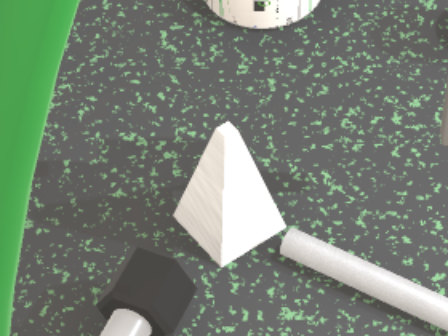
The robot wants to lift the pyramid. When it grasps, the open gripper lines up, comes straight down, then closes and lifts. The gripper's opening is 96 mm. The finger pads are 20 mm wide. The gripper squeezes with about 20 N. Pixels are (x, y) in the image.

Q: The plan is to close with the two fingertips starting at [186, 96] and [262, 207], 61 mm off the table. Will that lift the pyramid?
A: Yes.
